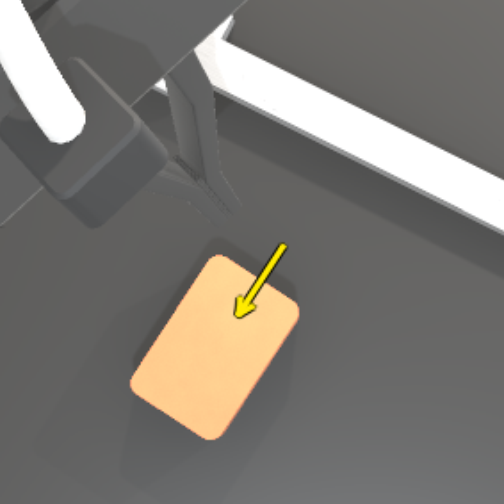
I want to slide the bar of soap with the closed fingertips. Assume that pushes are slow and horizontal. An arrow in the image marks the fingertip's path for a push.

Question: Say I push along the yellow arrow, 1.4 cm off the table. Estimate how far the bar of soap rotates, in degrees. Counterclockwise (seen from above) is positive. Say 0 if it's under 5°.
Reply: 0
